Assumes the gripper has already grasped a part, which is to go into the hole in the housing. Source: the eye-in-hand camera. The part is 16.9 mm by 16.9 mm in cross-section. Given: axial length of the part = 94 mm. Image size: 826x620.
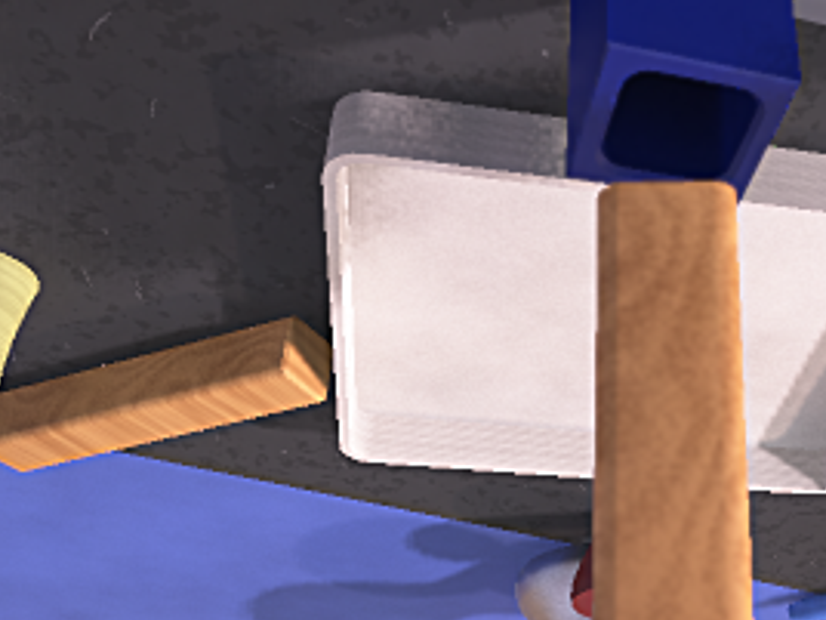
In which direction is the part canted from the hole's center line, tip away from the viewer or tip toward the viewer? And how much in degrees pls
9° toward

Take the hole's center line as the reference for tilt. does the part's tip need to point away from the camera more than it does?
yes

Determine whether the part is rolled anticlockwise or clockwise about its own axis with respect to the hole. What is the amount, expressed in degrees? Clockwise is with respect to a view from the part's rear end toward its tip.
18° anticlockwise

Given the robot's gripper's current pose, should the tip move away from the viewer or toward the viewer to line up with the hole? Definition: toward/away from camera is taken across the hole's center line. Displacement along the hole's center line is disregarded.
away

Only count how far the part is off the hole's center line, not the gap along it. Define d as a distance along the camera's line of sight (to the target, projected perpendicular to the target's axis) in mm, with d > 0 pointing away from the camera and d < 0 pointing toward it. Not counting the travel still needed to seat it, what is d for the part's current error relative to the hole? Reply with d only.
-1.8

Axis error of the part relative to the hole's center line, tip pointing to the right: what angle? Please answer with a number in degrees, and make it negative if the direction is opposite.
1

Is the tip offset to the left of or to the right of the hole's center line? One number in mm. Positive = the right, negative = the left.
-1.7

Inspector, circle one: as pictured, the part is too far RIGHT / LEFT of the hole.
Left
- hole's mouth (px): [678, 133]
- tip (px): [667, 212]
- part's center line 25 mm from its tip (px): [670, 398]
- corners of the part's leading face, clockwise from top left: [603, 182], [729, 179], [726, 240], [612, 243]
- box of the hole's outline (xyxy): [595, 70, 766, 189]
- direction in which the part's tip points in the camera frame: [-0.02, -0.93, 0.36]
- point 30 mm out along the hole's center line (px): [684, 319]
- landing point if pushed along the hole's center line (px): [665, 124]
